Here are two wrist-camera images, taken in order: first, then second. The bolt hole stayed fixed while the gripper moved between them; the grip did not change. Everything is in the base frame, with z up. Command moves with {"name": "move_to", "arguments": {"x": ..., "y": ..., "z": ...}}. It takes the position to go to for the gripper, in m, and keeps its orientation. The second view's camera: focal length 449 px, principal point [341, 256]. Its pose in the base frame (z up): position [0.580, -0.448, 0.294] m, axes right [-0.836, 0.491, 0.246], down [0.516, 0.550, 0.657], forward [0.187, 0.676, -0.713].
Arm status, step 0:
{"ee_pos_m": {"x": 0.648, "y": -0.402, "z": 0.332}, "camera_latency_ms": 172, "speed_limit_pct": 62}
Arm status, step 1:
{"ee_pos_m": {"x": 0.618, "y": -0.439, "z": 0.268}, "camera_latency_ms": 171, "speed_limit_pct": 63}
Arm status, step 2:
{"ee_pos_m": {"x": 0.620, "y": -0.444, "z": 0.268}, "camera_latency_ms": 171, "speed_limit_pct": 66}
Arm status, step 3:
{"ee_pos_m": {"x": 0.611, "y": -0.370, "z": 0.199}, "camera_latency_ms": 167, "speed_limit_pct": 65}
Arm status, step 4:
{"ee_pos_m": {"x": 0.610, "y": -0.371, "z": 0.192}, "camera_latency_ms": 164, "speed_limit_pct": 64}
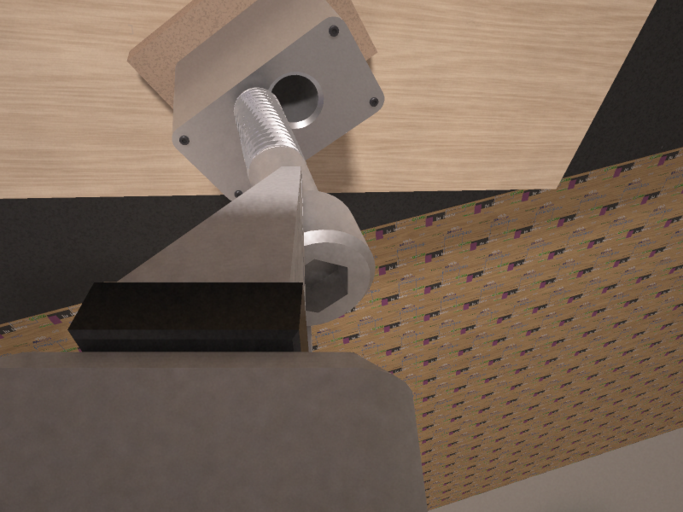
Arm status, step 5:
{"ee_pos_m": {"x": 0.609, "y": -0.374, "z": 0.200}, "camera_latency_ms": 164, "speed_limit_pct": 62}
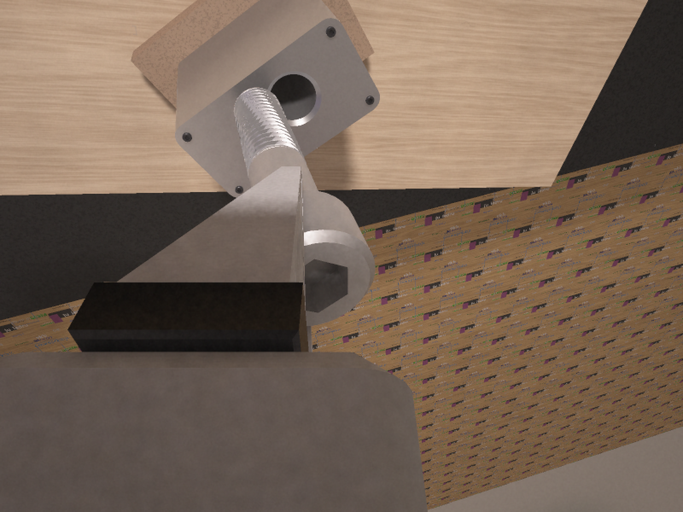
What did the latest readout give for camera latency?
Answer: 164 ms
